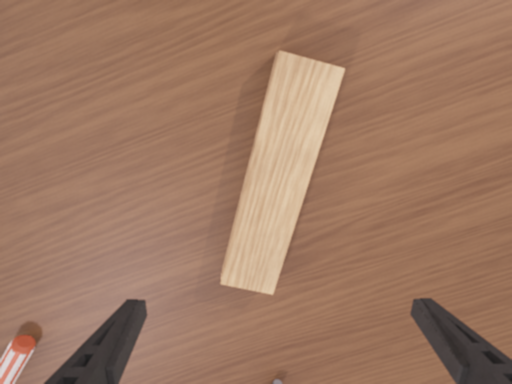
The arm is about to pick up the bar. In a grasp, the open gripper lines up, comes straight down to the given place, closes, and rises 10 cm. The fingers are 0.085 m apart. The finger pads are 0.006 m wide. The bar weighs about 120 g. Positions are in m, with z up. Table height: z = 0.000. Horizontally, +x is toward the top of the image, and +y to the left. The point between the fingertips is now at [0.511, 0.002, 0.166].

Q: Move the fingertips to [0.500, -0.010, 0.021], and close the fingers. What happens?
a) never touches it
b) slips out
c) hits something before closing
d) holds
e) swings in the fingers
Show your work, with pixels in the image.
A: Open fingertips: [221, 187] and [335, 188]
Their height above the table: 0.021 m
Way in: clear.
The fingers overlap it by 0.004 m from their tips.
Width at the pads: 0.046 m
Once gripped, the pads press on it about 15° from head-on.
Weight: about 120 g
Center of mass: [274, 183], 0.001 m horizontally from the middle of where it's gripped
The pads can hold that.
Answer: d

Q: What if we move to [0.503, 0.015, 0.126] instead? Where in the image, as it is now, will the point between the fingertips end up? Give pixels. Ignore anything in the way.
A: [240, 260]

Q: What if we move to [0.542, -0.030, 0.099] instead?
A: [334, 160]

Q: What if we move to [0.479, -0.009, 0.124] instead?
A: [294, 302]

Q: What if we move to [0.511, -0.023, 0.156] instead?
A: [346, 286]
